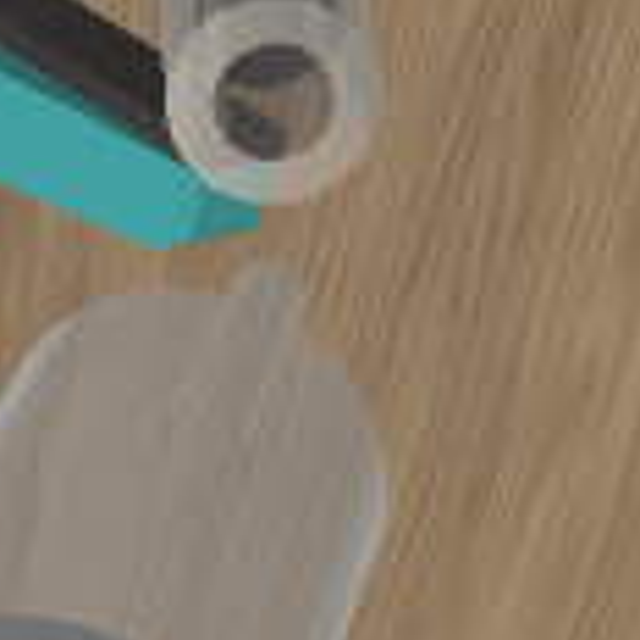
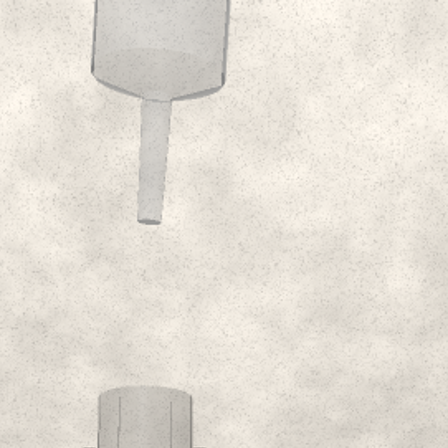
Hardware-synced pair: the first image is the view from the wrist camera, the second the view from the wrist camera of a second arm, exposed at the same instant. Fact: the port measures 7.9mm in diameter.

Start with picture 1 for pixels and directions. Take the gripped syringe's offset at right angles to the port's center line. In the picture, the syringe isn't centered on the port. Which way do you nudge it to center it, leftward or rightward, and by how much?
Rightward, 1.4 mm
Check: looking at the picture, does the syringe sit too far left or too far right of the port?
Too far left
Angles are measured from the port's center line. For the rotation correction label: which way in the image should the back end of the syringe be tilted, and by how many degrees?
Right, 14.0°
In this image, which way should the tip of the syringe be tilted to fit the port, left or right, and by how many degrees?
Left, 14.0 degrees
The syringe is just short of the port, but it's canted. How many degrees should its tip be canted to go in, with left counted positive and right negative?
+14.0°
